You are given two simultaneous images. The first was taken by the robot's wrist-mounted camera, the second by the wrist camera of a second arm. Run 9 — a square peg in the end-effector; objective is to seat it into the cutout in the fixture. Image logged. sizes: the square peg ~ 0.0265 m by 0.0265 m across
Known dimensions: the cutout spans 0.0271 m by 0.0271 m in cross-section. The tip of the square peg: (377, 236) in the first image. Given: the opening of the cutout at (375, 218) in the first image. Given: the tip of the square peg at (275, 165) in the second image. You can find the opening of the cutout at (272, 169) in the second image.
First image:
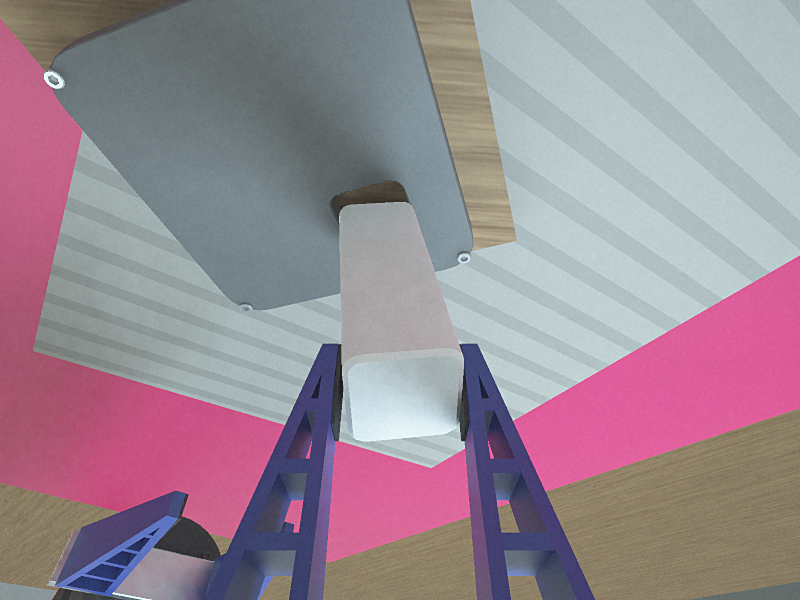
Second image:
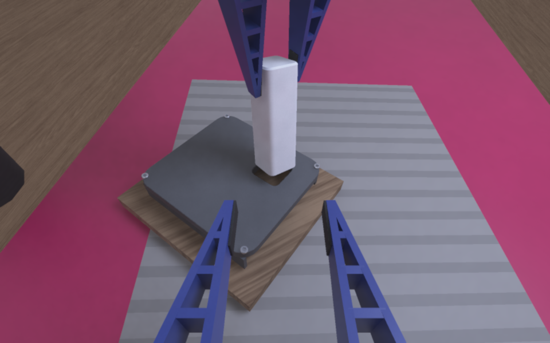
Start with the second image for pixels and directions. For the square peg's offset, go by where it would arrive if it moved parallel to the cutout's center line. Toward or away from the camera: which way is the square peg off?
Toward the camera
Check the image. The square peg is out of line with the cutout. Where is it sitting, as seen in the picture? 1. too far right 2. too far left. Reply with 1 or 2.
1
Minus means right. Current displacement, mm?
-2.2 mm
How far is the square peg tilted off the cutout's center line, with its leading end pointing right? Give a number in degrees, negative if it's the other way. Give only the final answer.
4
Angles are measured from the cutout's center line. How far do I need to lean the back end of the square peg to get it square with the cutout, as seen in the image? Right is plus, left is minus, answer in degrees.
4°
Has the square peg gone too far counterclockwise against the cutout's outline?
No
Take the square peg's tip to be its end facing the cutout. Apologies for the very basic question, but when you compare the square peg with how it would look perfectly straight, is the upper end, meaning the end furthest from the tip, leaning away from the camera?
Yes
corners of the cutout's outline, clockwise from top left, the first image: (326, 198), (399, 178), (421, 236), (354, 252)
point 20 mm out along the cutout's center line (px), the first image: (373, 254)
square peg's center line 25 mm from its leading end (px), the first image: (383, 270)
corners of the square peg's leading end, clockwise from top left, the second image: (255, 163), (278, 154), (295, 166), (271, 177)
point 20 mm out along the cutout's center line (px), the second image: (273, 153)
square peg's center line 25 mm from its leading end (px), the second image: (274, 139)
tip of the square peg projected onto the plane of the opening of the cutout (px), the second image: (274, 170)
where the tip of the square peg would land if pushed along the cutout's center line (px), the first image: (378, 223)
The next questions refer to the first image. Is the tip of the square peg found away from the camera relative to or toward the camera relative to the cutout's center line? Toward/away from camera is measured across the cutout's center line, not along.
away
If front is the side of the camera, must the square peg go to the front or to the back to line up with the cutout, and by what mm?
To the front, 2.4 mm.
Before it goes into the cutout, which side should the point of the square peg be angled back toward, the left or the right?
It should be angled back toward the right.
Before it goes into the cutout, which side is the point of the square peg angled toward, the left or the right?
It's angled toward the left.
